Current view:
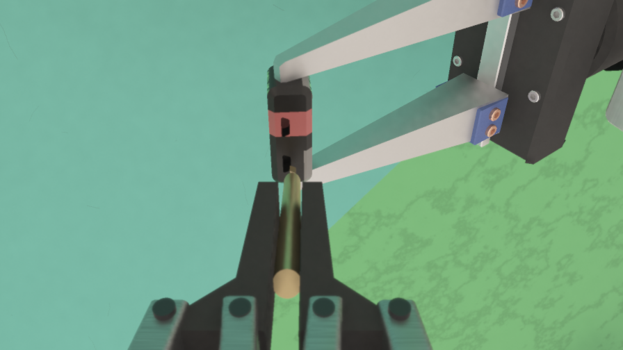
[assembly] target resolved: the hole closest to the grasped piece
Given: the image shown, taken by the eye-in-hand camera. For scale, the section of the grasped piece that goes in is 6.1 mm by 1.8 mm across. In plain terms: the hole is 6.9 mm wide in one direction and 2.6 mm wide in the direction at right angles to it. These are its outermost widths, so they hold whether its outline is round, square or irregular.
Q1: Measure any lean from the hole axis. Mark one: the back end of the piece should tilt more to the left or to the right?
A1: right
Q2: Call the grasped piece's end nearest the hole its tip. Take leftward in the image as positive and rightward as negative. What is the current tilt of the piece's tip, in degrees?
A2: -4°
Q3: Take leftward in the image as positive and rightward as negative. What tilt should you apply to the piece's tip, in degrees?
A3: 4°
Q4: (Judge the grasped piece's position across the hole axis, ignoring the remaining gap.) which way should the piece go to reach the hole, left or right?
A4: left
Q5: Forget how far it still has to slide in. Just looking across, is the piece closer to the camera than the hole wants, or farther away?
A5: farther away
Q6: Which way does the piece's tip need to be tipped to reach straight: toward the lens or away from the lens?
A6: Toward the lens, by 2°.
